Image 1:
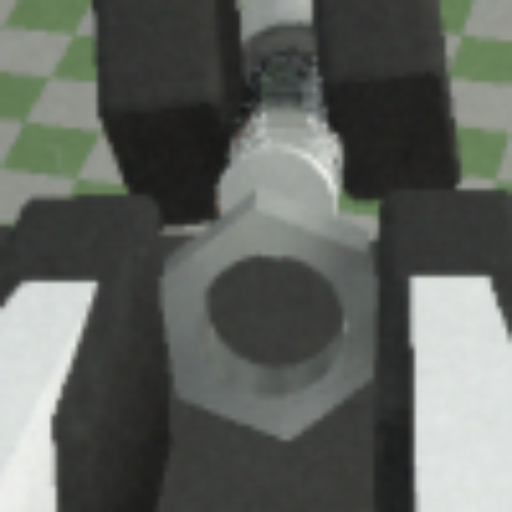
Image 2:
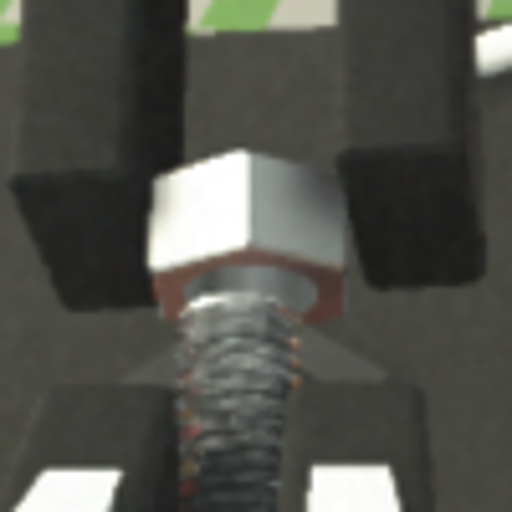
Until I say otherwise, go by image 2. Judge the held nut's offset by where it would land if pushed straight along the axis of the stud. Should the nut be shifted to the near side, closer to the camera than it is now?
Yes
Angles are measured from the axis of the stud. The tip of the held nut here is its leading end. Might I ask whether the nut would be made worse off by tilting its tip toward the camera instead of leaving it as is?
No
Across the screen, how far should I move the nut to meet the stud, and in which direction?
0.8 mm to the left
